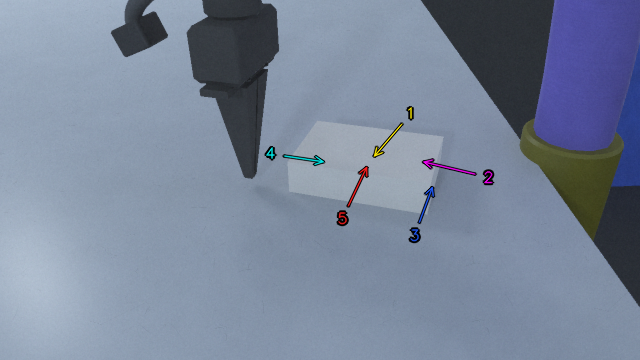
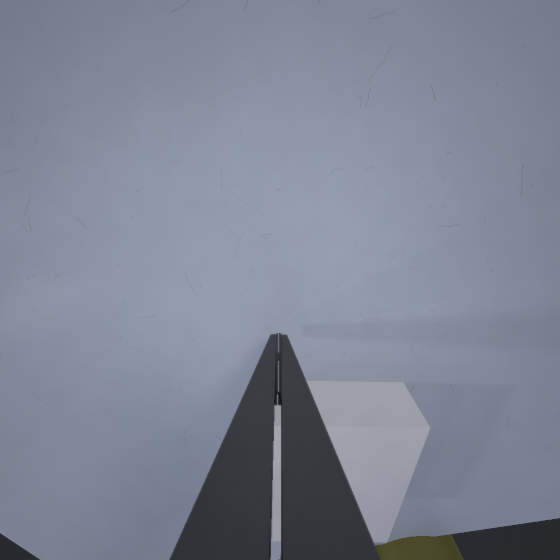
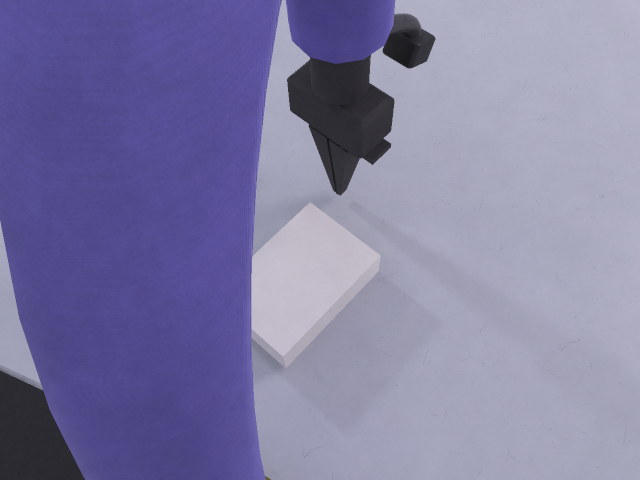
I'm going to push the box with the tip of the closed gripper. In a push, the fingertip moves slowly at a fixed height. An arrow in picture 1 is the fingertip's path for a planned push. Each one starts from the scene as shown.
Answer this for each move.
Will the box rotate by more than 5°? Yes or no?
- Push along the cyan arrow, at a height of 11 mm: No
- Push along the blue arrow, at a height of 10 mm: Yes
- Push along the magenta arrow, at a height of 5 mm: Yes
